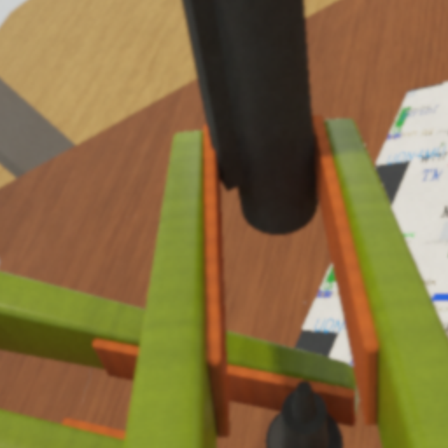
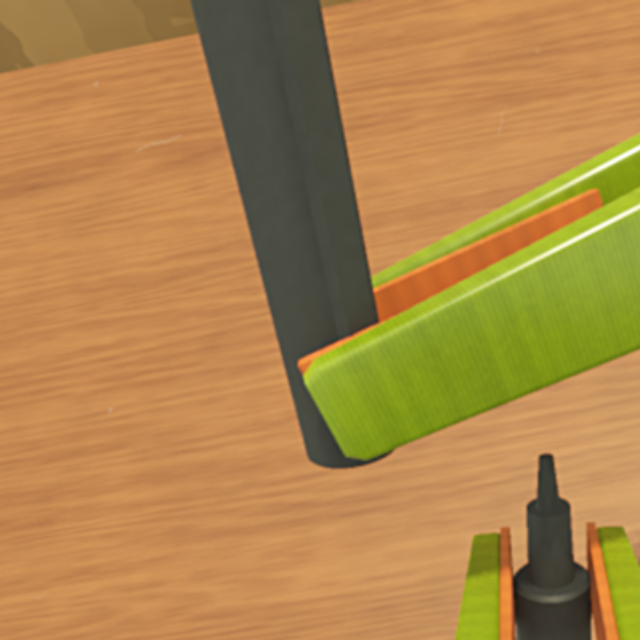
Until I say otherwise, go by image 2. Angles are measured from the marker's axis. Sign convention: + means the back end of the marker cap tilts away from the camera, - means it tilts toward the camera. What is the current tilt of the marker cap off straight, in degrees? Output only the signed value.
-3
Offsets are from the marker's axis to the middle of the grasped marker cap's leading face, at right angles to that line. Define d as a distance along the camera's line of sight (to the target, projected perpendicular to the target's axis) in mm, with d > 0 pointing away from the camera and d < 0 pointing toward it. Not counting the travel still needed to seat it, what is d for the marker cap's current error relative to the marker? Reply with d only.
-5.5
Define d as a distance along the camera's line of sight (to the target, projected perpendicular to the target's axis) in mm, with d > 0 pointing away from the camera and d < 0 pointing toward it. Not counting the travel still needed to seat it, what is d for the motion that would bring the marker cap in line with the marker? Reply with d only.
5.5
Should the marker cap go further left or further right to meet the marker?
right
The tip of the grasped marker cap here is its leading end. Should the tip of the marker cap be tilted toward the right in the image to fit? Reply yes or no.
no
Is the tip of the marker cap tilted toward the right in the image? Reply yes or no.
yes
